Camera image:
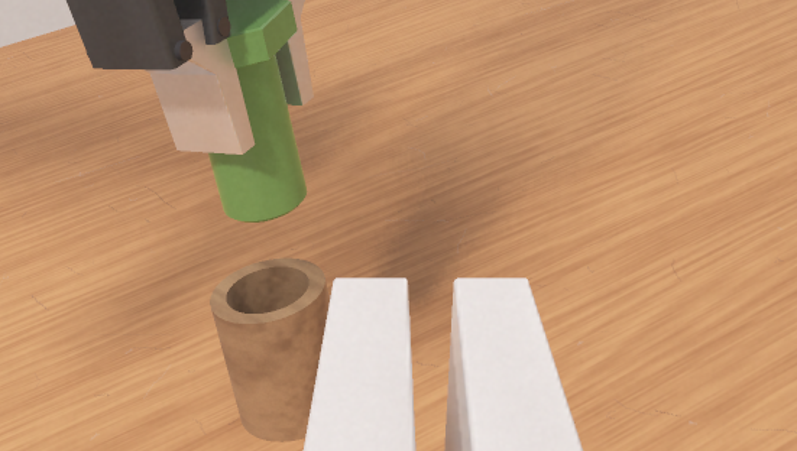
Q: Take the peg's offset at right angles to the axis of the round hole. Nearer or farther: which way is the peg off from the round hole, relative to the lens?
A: Nearer

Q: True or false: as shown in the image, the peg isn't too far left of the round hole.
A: True

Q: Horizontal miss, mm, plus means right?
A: 5 mm
